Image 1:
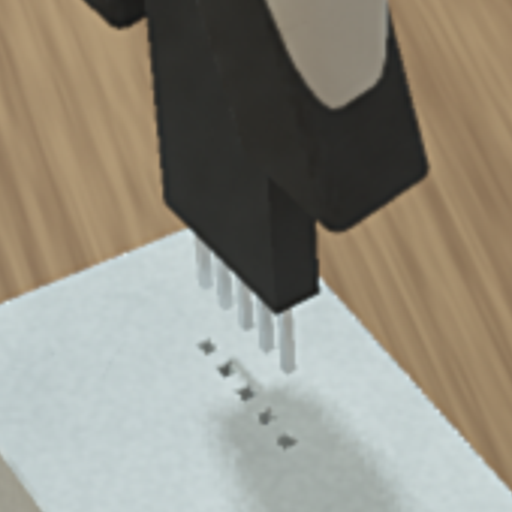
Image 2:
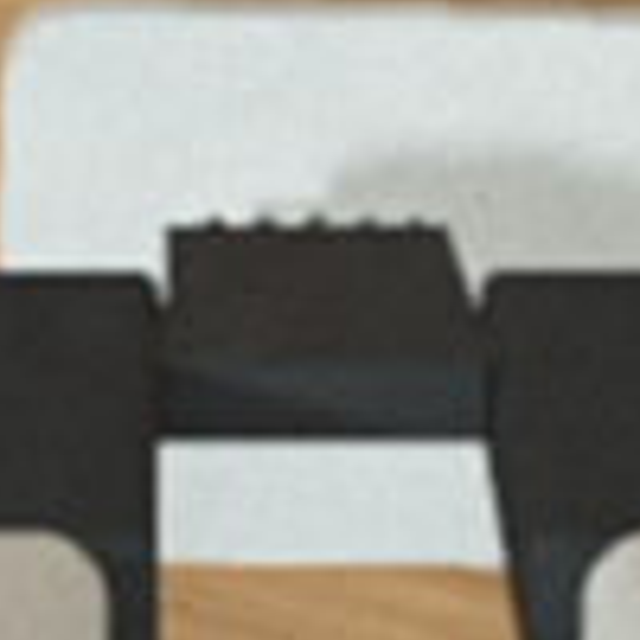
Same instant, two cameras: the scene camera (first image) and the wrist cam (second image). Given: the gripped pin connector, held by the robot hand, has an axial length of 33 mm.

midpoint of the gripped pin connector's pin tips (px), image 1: (246, 326)
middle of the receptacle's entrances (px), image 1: (246, 392)
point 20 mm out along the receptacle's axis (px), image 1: (258, 183)
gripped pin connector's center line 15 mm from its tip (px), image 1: (234, 165)
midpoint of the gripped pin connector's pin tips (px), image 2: (299, 226)
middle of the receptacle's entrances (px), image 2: (316, 225)
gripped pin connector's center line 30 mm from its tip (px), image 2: (324, 382)
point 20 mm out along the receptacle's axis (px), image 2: (362, 290)
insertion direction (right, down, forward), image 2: [-0.07, 0.00, 1.00]
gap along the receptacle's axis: 5.0 mm
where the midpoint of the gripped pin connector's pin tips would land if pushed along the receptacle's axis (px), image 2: (289, 211)
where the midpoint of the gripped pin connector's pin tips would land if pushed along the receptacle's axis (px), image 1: (243, 376)

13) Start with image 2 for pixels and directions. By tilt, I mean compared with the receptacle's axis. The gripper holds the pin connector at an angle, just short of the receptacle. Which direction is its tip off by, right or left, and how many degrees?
Right, 3.9 degrees

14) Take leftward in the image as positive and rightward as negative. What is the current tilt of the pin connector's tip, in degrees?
-3.9°

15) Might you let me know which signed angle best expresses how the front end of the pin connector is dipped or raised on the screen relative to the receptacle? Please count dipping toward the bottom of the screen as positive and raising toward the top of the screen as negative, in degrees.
-3.8°

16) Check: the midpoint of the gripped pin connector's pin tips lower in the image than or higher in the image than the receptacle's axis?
higher

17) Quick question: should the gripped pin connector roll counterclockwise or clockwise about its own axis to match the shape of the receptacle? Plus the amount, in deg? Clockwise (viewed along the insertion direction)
clockwise, 1.9°

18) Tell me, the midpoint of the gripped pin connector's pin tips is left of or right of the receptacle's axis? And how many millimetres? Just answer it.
left, 1.4 mm

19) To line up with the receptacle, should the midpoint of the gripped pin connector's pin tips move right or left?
right

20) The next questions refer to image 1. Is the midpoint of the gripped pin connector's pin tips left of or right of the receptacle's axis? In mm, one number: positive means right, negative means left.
-0.2
